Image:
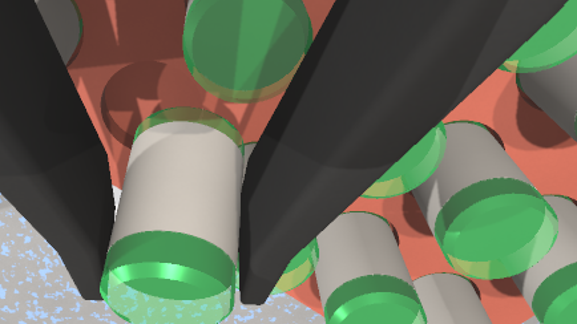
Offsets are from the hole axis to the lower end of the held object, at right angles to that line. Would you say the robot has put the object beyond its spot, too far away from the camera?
No
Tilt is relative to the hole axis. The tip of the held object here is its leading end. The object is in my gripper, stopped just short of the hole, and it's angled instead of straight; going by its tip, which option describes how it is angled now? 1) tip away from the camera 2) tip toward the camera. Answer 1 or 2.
2
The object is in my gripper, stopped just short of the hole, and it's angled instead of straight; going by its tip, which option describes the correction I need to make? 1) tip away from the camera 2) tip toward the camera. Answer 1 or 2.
1
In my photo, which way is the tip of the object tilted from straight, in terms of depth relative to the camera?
Toward the camera
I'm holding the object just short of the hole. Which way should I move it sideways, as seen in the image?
Left.
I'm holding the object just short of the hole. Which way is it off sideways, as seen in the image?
Right.
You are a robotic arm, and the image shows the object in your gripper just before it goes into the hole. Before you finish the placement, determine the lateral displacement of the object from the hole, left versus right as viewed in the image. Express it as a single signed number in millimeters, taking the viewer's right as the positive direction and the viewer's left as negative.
+11 mm
